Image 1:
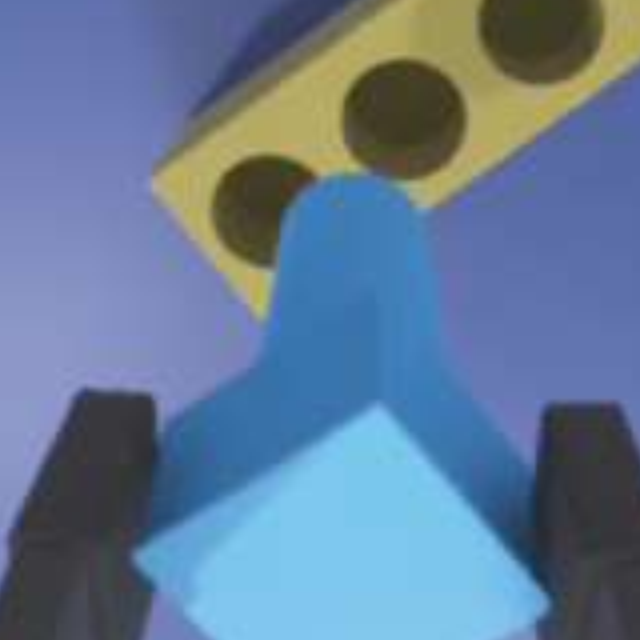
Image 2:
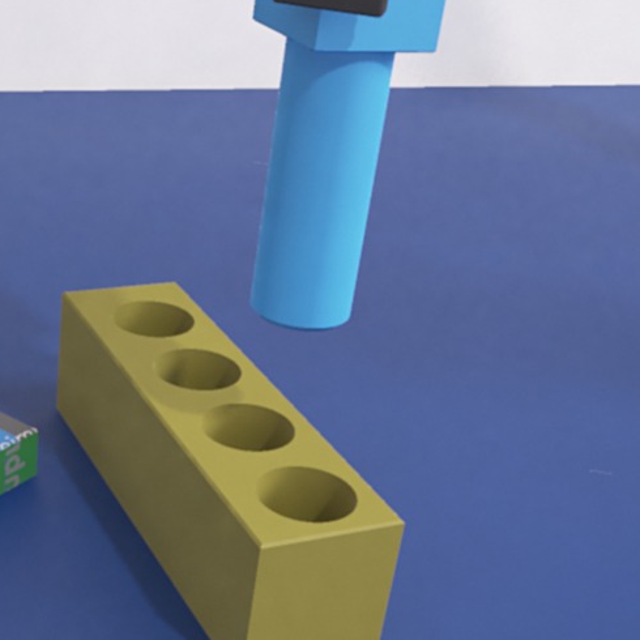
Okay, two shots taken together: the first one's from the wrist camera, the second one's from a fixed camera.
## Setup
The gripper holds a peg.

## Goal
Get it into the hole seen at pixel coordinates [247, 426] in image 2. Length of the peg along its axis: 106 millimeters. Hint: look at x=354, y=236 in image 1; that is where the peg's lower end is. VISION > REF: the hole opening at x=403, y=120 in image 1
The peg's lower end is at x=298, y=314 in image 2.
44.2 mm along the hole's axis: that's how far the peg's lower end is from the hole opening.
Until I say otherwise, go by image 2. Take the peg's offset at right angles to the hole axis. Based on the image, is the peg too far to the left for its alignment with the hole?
No
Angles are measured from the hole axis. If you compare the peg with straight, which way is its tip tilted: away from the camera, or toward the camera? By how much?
Toward the camera, 2 degrees
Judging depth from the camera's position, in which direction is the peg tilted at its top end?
Away from the camera's position
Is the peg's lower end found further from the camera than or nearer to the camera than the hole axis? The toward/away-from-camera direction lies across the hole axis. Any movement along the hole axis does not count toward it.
Nearer
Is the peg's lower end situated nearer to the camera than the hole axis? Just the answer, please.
Yes
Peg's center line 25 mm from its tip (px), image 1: x=352, y=288
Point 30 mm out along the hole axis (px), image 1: x=403, y=160
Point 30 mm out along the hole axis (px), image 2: x=259, y=338
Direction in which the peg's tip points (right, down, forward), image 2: [-0.10, 0.87, 0.49]
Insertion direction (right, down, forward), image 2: [-0.09, 0.85, 0.52]
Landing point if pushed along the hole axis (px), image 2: x=278, y=448
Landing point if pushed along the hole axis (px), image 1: x=363, y=167
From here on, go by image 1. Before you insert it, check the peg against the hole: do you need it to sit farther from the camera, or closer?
Closer
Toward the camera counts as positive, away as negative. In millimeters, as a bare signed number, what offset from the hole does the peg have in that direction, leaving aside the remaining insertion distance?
-11.8
